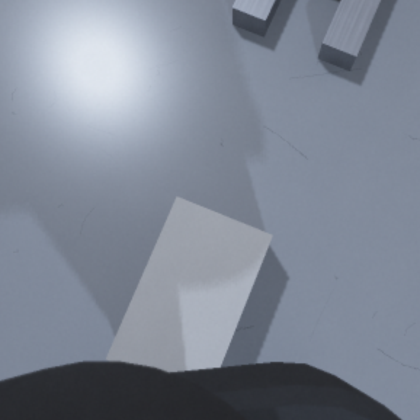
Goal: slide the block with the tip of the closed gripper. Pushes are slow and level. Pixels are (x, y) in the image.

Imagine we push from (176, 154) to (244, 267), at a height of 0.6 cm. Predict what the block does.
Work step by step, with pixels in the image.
In the image, it goes mostly down.
The center of mass is at (193, 297).
The push's line passes right of the center of mass.
Pushing down, right of the center of mass, turns it clockwise.
Answer: It slides, and turns clockwise by about 25° (seen from above).
